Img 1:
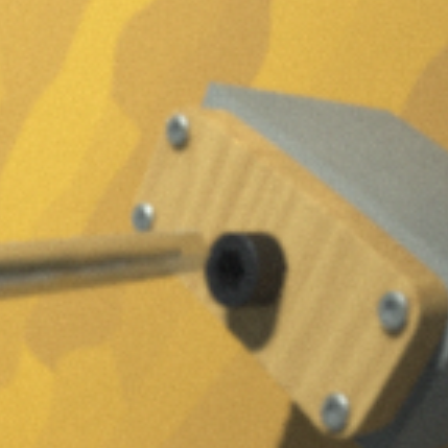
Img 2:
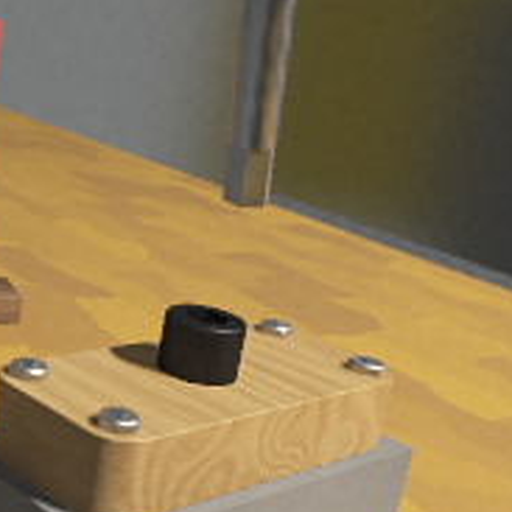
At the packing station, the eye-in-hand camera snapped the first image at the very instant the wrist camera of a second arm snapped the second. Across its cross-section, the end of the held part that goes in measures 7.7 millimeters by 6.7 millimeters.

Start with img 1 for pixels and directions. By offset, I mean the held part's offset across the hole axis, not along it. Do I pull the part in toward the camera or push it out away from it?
Push it out away from the camera, 10.8 mm.

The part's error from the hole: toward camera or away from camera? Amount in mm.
Toward camera, 10.8 mm.

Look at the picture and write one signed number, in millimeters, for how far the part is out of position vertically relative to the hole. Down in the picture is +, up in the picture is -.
-3.5 mm

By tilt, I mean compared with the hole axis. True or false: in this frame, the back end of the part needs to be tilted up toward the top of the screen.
True

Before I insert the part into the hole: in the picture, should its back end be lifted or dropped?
Lifted

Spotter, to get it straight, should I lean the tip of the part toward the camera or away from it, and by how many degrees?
Toward the camera, 11°

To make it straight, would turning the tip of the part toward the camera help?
Yes

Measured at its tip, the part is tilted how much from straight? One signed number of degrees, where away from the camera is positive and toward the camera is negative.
+11°
